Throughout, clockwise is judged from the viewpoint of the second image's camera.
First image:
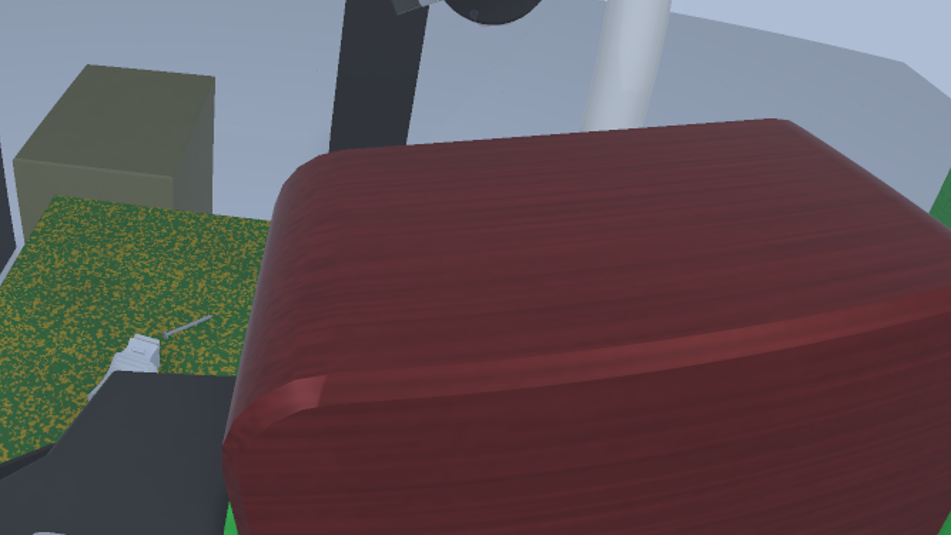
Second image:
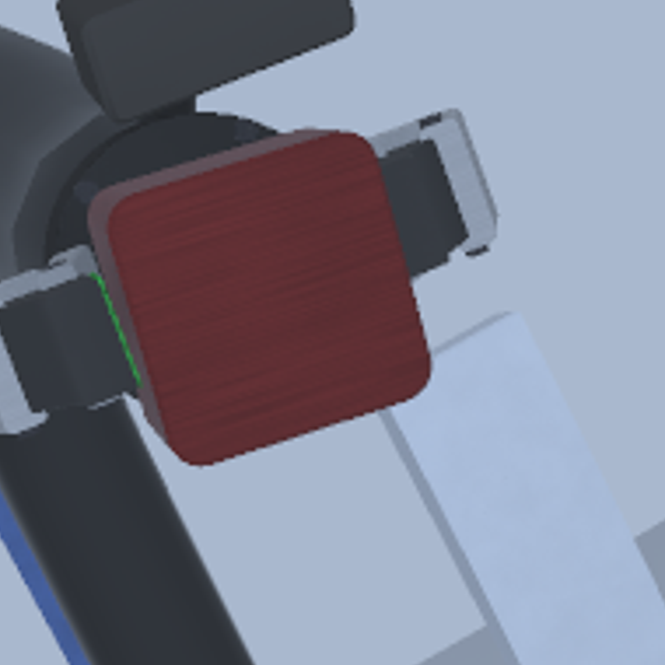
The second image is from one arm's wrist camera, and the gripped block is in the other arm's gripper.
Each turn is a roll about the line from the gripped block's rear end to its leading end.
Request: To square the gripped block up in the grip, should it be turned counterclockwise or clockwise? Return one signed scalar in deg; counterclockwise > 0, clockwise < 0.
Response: +4.4
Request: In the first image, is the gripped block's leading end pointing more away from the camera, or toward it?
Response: away
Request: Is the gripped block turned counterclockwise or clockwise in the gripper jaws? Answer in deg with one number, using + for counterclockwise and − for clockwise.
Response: -4.4
